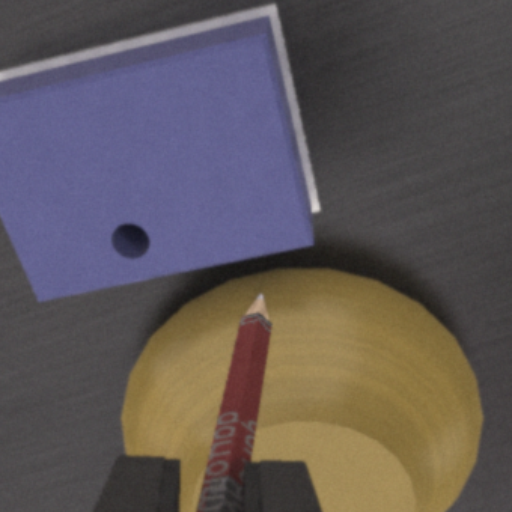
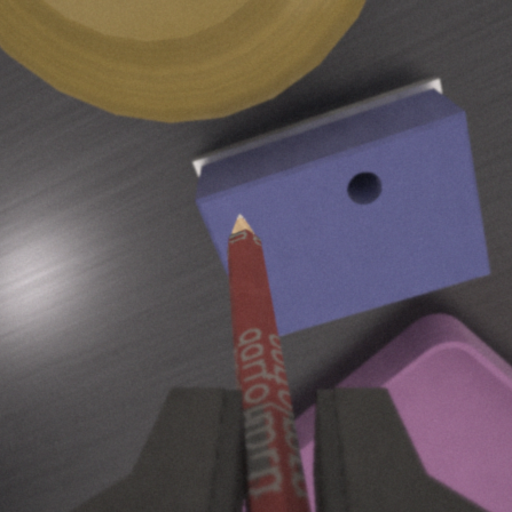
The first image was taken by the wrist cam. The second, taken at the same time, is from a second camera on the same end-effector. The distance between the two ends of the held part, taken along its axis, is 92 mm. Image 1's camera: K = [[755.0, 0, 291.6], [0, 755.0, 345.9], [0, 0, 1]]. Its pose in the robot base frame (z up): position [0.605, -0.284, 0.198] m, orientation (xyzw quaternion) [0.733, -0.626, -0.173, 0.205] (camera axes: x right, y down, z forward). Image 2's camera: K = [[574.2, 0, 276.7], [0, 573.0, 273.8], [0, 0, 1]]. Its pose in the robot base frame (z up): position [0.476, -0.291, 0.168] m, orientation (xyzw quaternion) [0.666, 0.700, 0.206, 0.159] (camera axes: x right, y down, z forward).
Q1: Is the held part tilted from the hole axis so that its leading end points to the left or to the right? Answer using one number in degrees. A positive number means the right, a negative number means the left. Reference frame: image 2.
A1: -3

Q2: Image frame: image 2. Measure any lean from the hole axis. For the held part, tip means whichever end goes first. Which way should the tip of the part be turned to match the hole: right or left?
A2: Right

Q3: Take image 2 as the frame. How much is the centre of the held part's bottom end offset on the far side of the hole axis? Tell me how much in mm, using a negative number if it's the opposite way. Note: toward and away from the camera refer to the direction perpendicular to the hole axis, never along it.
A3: -9.4

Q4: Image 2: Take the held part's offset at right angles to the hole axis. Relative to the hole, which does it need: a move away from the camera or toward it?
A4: away

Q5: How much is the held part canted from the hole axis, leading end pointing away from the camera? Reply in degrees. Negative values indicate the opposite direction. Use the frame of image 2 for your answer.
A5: -1

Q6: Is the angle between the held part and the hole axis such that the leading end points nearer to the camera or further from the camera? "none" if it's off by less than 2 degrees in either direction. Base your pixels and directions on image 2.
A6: none

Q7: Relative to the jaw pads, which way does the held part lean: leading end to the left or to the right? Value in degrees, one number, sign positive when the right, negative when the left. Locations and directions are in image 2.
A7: -6

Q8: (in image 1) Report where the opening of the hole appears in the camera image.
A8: (130, 241)

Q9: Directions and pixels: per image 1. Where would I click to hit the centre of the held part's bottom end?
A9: (261, 295)

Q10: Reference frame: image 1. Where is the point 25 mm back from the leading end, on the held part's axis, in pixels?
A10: (249, 355)

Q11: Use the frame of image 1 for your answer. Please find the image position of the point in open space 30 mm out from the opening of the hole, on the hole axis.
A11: (104, 300)

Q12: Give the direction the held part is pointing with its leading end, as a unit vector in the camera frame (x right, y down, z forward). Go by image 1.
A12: [0.05, -0.51, 0.86]

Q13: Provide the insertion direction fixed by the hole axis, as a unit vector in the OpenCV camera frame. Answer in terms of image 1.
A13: [0.00, -0.52, 0.86]

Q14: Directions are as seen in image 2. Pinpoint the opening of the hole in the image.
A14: (364, 188)

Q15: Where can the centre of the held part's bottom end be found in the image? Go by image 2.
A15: (240, 215)

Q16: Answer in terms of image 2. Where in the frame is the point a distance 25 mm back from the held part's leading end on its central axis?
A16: (247, 271)

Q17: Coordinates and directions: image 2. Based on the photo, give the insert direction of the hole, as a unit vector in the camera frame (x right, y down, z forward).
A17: [-0.05, -0.50, 0.86]

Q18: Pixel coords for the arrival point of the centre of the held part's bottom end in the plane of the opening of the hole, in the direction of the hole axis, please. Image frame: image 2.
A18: (240, 184)

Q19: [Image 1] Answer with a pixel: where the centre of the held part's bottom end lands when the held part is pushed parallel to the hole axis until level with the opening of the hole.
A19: (263, 259)
